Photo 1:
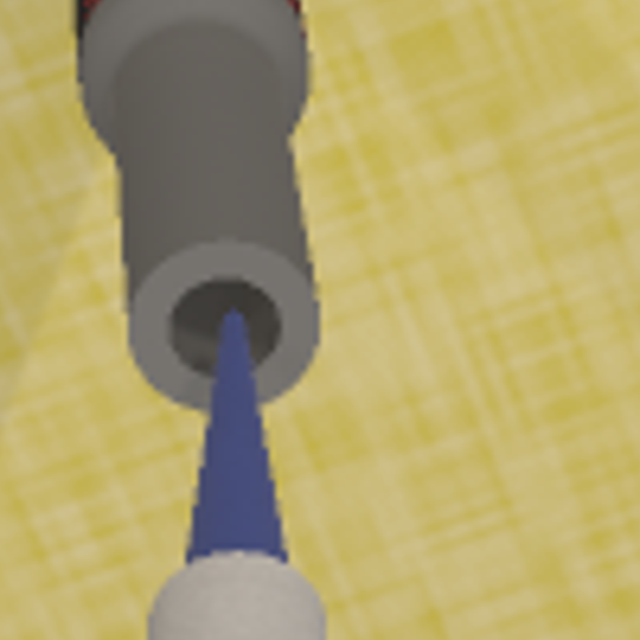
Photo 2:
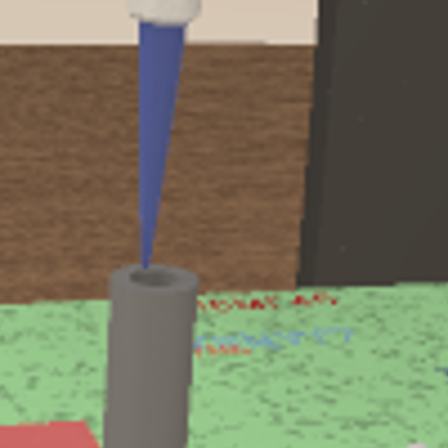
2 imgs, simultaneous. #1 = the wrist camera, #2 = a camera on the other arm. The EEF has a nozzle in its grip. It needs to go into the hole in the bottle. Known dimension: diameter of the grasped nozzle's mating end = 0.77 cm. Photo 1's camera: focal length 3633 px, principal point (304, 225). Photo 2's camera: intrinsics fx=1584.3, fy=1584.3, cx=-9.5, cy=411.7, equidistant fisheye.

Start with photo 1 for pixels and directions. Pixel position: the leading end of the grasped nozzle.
(233, 320)
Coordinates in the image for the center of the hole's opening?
(224, 328)
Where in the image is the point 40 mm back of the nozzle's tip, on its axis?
(237, 611)
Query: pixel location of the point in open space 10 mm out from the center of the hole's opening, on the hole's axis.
(232, 392)
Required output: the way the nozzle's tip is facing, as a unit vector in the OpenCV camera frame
[-0.02, -0.44, 0.90]
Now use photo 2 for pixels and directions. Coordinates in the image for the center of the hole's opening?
(154, 278)
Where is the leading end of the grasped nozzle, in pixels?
(144, 266)
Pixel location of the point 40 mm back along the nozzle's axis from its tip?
(162, 24)
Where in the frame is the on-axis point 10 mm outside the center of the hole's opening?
(158, 219)
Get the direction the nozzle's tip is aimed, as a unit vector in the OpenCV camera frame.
[-0.03, 0.89, 0.45]
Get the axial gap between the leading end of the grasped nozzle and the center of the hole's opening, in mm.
1.9 mm
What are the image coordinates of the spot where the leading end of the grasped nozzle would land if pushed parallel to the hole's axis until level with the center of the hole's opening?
(144, 277)
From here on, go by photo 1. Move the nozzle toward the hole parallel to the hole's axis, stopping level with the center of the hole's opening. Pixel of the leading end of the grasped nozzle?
(232, 308)
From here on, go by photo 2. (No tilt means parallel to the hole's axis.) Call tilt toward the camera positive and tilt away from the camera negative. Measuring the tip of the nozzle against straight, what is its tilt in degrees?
-3°
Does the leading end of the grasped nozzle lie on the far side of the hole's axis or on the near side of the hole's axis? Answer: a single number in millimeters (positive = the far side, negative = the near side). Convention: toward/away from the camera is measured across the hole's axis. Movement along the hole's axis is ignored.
0.0
